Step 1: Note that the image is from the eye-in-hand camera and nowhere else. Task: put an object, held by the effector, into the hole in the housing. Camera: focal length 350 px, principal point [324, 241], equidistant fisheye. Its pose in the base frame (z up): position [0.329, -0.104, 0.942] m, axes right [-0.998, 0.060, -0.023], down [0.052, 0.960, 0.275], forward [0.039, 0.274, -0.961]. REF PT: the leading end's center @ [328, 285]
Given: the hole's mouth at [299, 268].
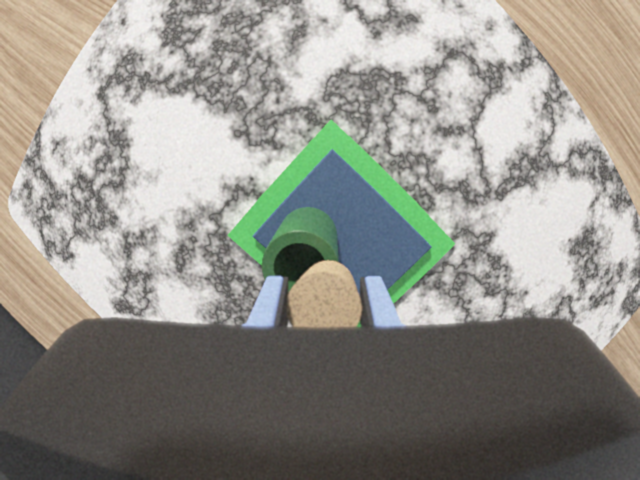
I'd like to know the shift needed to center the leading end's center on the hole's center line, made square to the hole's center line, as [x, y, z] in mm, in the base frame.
[11.7, -3.3, 0.0]
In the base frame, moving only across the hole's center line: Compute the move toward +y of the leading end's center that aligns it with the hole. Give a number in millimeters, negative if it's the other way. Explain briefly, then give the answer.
Move to the right ≈ -12.1 mm, along [-0.98, 0.20, 0.00]
Move further from the camera ≈ -0.9 mm, along [0.20, 0.98, 0.00]
y: -12.1 × 0.2 + -0.9 × 0.98 = -3.3 mm
Final answer: -3.3
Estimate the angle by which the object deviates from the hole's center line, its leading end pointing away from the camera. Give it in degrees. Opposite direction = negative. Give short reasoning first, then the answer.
If it were straight, the object would be seen about 23° from end-on
It's seen about 14° from end-on
Its back end leans 23 - 14 = 9° nearer to the camera, so its leading end points further from the camera
Final answer: 9
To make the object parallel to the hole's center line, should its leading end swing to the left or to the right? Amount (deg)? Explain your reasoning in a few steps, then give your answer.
Leading end at [328, 285]
20 mm back along its center line: [325, 300]
If it were straight, that would be at [327, 310]
The difference has a component of 4.0 px to the left
At about 3.11 px/mm, that's 4.0 / 3.11 = 1.3 mm
Its back end leans asin(1.3 / 20) = 4° that way, so its leading end points to the right
Final answer: left, 4°
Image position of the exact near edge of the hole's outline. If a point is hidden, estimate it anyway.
[302, 243]
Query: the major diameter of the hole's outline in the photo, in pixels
53 px
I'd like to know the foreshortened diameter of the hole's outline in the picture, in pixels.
49 px
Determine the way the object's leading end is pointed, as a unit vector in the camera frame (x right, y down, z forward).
[0.06, -0.11, 0.99]
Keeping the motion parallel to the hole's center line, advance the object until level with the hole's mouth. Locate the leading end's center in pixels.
[328, 274]
